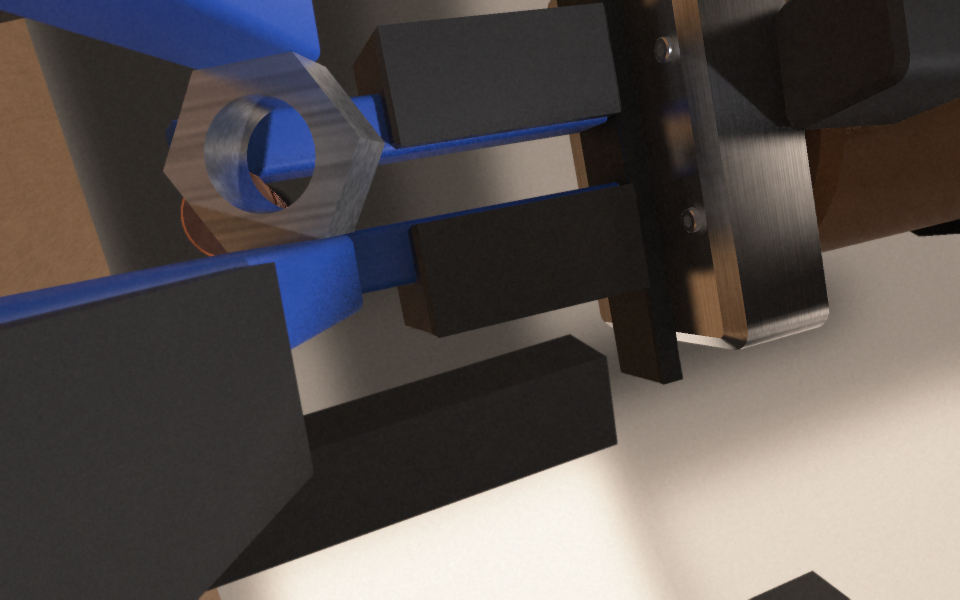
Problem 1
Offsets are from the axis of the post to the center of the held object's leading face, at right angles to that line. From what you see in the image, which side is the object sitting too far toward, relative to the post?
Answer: The right
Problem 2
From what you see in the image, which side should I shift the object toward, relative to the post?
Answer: The left
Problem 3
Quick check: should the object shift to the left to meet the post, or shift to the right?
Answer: It should shift to the left.
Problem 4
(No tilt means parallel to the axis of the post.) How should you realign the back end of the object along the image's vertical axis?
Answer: Tilt it up
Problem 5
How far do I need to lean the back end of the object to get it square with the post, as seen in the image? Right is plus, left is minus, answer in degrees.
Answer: 19°
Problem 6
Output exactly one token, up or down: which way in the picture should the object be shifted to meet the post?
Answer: down
